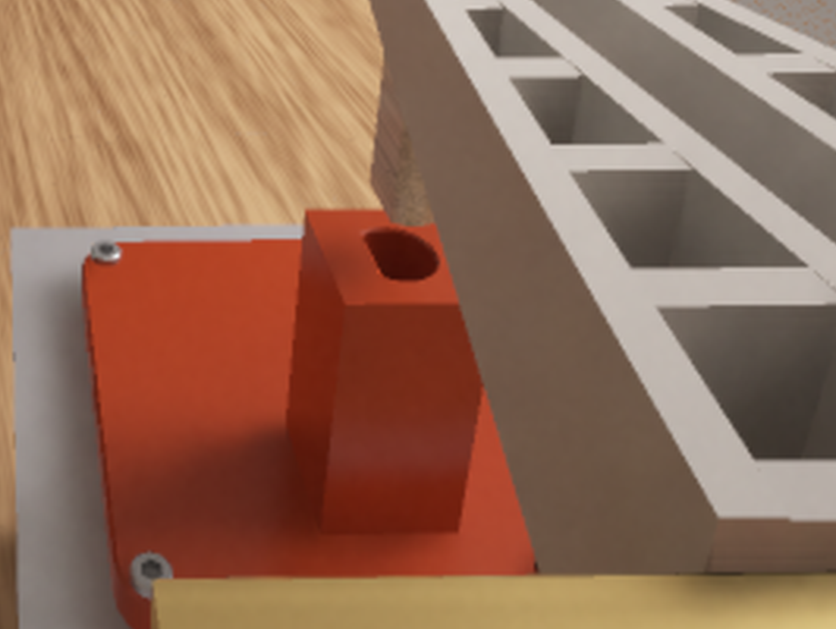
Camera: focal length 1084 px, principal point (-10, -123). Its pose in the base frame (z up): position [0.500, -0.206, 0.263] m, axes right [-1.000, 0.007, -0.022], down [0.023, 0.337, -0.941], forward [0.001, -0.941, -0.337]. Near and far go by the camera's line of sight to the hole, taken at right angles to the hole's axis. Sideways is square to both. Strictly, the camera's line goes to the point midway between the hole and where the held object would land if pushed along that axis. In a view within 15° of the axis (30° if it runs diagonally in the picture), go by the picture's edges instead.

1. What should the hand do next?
It's lined up and straight, so slide it straight in.

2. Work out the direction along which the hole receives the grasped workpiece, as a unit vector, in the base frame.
[0.00, 0.00, -1.00]

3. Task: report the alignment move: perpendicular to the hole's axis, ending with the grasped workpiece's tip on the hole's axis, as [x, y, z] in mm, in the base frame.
[0.1, 0.0, 0.0]

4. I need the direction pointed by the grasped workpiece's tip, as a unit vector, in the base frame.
[0.00, 0.00, -1.00]

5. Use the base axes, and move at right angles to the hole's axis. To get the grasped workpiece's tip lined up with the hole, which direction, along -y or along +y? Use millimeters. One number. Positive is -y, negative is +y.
0
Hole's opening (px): (395, 253)
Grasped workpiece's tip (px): (402, 201)
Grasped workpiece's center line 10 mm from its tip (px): (409, 145)
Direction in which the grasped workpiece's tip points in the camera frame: [0.02, 0.94, 0.34]
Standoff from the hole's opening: 10 mm
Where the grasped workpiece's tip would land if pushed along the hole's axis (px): (395, 253)
